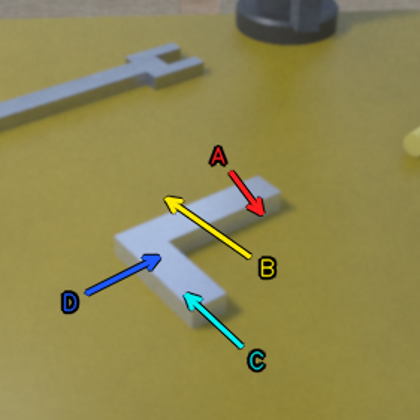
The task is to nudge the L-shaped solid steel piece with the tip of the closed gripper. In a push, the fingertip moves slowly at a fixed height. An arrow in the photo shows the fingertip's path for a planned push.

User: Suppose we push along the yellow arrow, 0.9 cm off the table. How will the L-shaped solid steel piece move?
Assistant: It slides, and turns counterclockwise by about 35° (seen from above).
